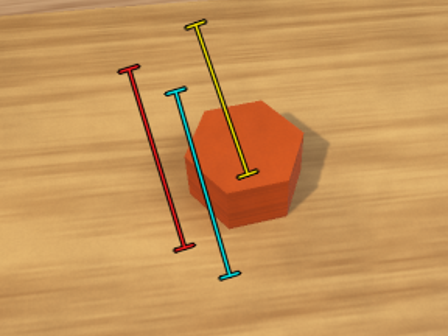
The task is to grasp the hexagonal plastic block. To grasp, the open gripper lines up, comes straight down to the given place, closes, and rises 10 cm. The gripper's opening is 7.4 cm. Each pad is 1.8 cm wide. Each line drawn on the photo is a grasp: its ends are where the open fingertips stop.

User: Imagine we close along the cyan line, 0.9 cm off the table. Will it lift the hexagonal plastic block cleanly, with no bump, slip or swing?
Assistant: Yes
